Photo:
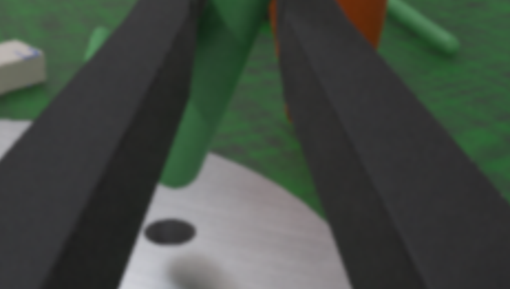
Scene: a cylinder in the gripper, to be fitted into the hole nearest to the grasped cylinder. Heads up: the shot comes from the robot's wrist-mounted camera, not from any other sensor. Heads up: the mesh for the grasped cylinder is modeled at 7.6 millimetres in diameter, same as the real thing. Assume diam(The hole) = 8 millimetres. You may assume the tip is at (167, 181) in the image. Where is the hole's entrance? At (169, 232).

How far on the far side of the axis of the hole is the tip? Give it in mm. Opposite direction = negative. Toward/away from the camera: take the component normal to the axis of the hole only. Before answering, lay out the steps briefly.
Tip at (167, 181), hole at (169, 232)
Gap along the axis ≈ 8.7 mm
Pushed straight in, it lands at (169, 231)
Its miss has a component of 0.2 px away from the camera
Scale that way ≈ 3.51 px/mm
Offset = 0.2 / 3.51 = 0.1 mm
Answer: 0.1

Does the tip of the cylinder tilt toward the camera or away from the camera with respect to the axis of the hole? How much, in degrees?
away, 13 deg

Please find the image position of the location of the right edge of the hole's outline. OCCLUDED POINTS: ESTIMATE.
(196, 231)

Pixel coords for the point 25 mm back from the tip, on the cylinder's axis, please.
(223, 41)

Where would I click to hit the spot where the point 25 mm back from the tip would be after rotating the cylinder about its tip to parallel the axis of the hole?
(163, 17)

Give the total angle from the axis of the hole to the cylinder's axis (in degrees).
22 deg
